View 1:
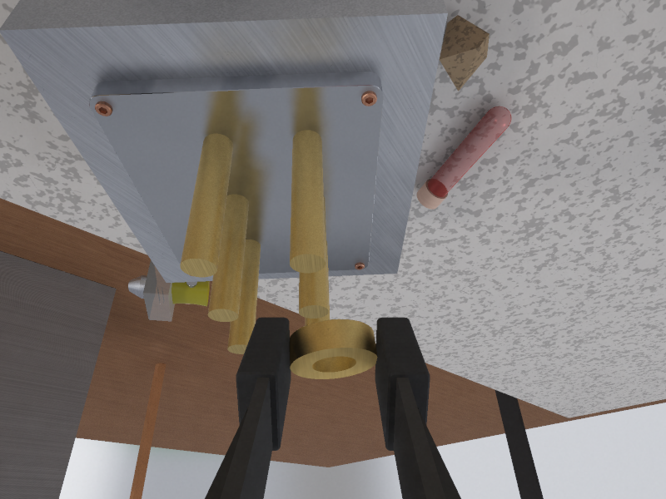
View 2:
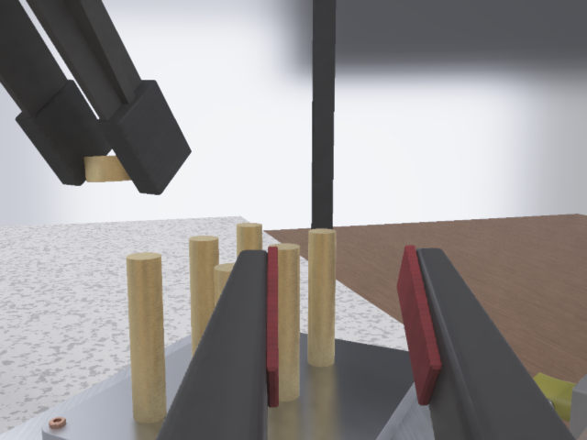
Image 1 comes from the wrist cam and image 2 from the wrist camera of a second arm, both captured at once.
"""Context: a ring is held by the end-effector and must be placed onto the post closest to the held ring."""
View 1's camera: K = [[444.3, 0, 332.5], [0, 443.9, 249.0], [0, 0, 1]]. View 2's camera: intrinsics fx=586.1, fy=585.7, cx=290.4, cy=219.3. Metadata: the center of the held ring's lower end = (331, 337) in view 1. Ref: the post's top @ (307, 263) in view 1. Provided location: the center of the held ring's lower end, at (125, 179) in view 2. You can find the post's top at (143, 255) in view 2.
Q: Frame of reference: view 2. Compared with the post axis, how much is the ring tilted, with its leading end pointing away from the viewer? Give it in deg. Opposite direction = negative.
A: -2.7
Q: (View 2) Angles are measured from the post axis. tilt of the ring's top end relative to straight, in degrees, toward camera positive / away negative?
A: -2.7°
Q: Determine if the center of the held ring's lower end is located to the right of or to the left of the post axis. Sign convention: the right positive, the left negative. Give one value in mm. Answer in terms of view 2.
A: -5.3
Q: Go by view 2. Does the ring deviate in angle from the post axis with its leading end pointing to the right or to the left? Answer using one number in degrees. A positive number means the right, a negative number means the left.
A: 2.7
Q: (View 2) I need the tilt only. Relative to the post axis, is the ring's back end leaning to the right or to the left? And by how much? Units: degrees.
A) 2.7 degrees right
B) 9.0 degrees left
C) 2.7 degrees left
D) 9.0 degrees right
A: C
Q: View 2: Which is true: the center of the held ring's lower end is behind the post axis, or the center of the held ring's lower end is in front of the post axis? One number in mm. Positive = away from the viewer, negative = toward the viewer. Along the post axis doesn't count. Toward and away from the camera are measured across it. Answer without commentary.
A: 5.0
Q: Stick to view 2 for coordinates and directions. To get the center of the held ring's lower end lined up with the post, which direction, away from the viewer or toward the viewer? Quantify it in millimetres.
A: Toward, 5.0 mm
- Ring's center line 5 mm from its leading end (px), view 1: (333, 352)
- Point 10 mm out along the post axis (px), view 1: (307, 289)
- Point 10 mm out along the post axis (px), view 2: (142, 228)
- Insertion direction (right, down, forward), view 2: [0.00, 0.99, 0.16]
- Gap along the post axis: 26.9 mm
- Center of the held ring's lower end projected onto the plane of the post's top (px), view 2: (128, 253)
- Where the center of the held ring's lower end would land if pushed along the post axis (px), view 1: (328, 263)
